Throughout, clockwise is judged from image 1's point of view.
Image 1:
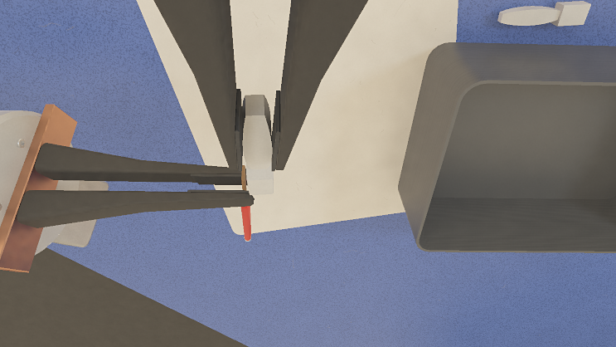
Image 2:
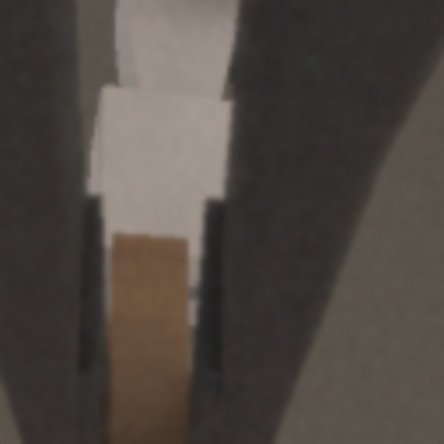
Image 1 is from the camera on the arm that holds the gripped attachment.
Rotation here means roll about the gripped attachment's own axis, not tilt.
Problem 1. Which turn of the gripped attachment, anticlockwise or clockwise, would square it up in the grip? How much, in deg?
3° clockwise
